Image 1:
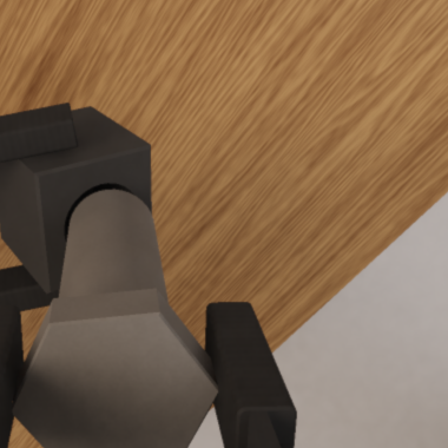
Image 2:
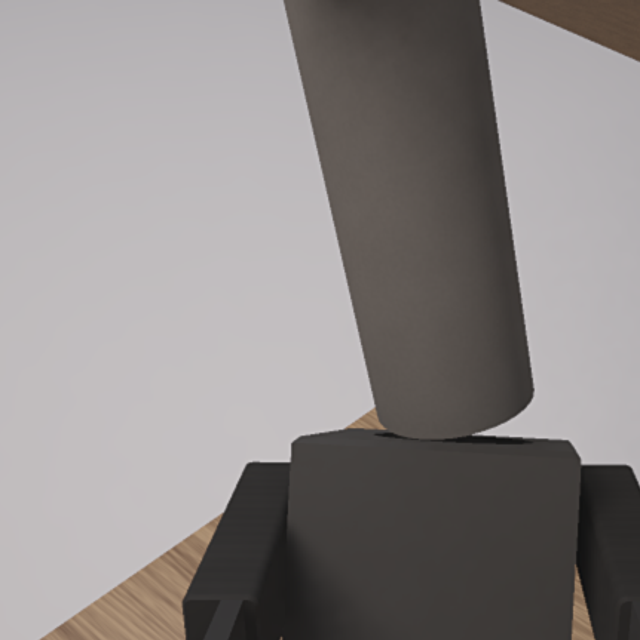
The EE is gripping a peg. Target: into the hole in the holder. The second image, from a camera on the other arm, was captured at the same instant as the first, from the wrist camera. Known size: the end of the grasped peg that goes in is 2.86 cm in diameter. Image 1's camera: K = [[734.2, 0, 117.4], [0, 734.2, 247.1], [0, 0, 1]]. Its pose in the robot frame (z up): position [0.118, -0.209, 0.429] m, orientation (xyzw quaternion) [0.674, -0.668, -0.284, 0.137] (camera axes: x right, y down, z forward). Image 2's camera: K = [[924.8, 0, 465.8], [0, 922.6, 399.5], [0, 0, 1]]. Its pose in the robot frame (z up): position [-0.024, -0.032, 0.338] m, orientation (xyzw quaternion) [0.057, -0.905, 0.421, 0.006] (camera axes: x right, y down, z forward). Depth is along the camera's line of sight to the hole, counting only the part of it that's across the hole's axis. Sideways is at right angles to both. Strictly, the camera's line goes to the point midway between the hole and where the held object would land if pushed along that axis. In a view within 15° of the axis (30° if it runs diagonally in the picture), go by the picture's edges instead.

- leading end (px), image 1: (112, 230)
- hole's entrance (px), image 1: (102, 222)
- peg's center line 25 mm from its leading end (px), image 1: (112, 258)
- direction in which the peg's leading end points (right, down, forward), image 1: [-0.01, -0.36, 0.93]
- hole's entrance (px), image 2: (453, 438)
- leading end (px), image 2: (455, 400)
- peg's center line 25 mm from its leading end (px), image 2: (431, 268)
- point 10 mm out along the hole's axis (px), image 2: (456, 382)
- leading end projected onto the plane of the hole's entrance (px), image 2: (453, 438)
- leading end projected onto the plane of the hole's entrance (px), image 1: (102, 222)
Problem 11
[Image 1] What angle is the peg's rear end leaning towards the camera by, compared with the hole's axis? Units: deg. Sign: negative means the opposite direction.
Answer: +25
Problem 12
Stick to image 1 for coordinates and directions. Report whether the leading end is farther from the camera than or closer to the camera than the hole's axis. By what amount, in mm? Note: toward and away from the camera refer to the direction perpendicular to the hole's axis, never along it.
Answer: 0.0 mm
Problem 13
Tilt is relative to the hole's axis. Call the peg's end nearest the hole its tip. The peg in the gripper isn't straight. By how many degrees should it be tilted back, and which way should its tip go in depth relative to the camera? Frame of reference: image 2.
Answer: 26°, tip toward the camera
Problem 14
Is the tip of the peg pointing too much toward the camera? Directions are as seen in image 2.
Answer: No
